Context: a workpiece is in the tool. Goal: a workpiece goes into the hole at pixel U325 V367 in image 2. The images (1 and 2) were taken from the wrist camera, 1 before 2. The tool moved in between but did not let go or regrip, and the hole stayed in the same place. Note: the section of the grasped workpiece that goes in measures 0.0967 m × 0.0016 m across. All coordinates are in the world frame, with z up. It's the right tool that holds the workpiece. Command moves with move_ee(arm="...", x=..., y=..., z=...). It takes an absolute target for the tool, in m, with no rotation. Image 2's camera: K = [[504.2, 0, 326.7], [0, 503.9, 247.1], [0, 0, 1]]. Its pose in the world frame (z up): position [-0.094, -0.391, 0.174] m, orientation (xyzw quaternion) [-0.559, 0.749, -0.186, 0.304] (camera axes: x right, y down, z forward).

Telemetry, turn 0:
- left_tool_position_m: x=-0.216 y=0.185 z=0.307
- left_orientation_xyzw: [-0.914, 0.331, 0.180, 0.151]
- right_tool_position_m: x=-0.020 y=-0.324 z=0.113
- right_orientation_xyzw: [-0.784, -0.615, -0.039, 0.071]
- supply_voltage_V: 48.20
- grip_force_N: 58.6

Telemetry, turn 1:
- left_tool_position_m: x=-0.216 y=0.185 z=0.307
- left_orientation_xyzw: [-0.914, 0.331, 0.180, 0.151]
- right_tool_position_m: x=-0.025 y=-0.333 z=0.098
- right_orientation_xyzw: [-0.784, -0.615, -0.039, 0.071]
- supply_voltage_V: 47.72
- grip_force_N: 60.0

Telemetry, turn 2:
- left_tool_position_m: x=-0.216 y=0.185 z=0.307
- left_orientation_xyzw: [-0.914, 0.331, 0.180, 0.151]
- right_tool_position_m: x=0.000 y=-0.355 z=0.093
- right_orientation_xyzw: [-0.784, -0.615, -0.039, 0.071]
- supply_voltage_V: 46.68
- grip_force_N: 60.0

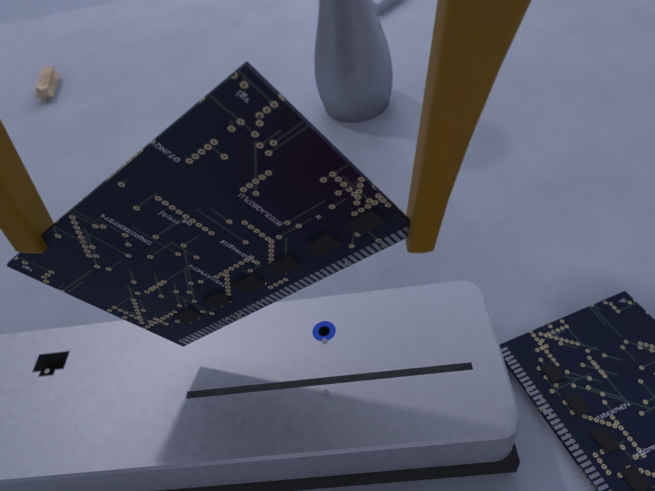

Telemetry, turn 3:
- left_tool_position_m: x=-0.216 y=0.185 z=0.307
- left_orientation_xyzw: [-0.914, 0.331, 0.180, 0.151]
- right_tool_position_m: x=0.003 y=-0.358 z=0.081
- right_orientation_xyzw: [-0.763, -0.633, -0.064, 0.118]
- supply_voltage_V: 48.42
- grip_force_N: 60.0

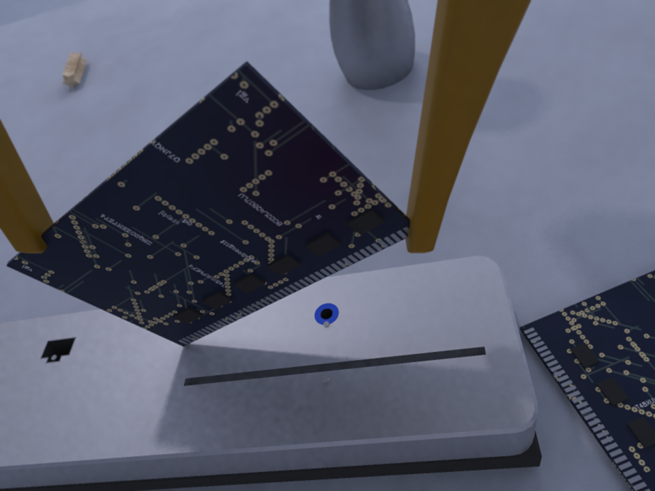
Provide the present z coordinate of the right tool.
0.081
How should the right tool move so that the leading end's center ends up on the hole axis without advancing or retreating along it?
move_ee(arm="right", x=-0.013, y=-0.363, z=0.081)
